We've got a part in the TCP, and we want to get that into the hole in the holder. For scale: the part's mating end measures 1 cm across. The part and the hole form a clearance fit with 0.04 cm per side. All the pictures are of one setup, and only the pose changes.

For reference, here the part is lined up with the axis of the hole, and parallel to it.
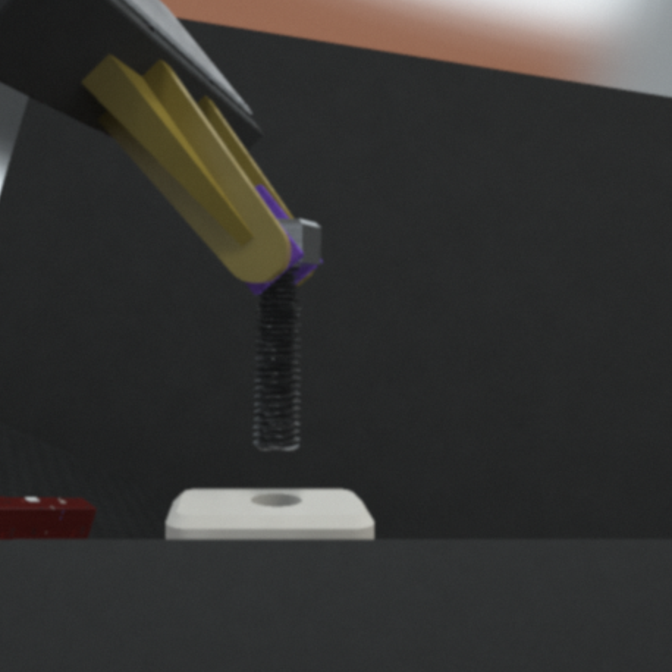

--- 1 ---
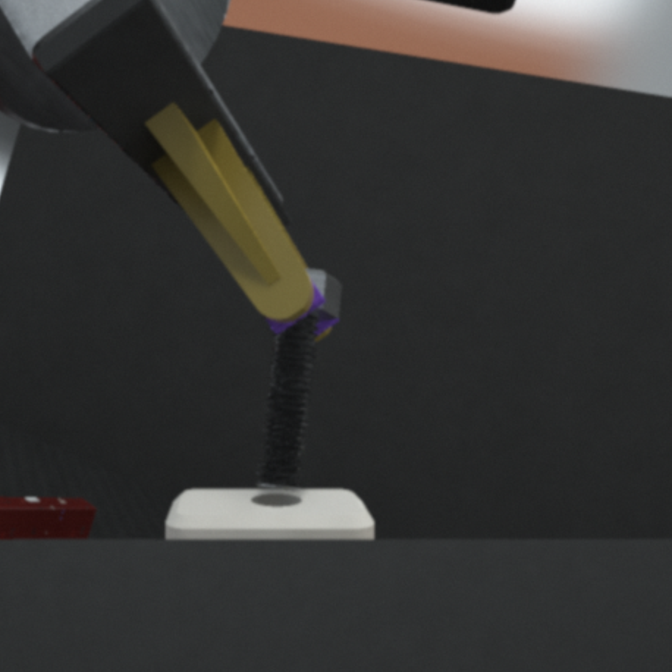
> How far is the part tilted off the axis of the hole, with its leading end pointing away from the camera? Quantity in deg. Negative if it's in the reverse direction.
-12

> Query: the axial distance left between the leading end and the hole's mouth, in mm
2.0 mm

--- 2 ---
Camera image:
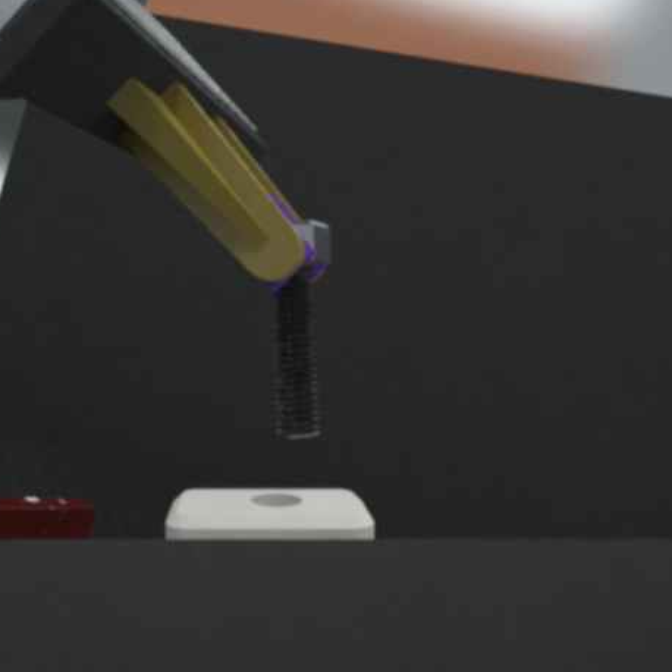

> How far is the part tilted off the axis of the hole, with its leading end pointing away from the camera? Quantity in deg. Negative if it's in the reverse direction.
-2

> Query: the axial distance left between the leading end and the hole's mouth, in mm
12.0 mm

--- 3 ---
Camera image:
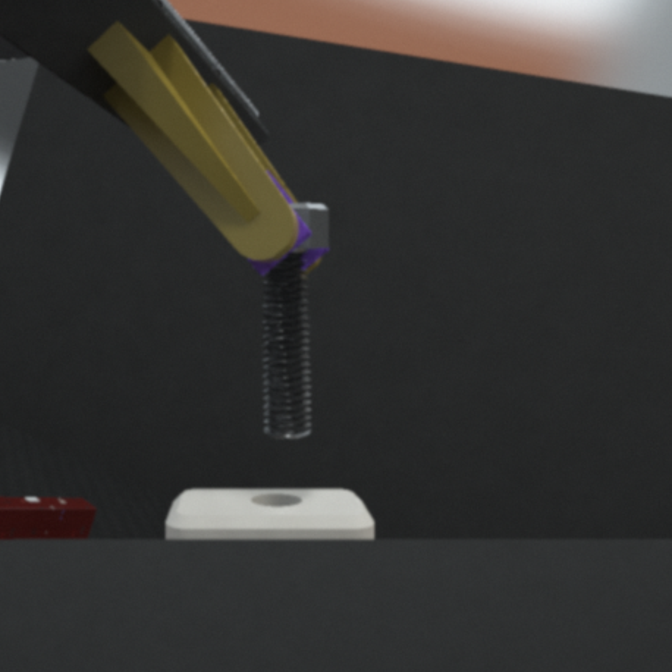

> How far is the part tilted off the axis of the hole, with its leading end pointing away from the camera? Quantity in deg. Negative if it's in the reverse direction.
+6

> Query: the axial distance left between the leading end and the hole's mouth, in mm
14.3 mm

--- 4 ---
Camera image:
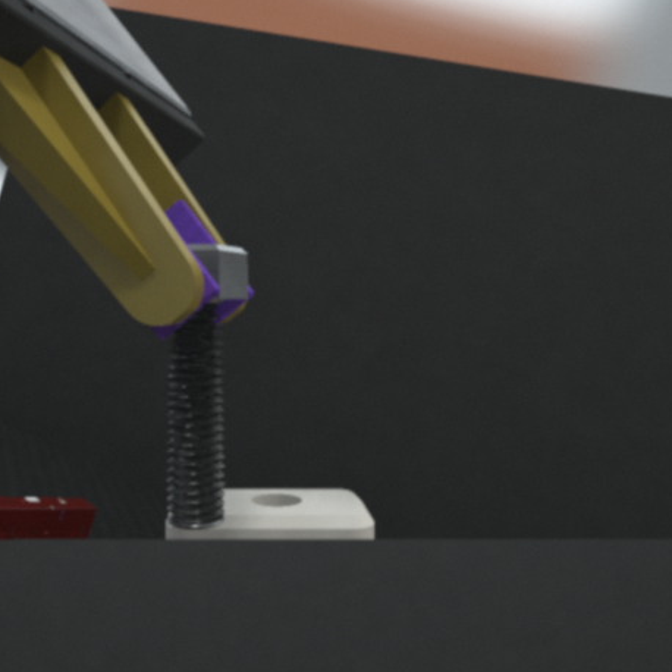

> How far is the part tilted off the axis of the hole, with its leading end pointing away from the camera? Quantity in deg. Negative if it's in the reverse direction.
0

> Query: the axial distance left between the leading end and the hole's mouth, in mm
3.4 mm

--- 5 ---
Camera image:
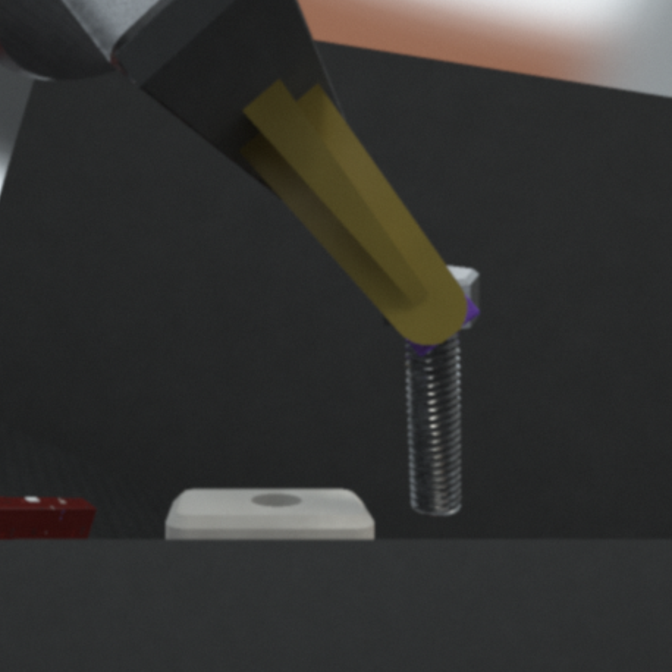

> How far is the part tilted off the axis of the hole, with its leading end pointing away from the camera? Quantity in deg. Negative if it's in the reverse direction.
+15

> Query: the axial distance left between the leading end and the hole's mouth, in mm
1.3 mm
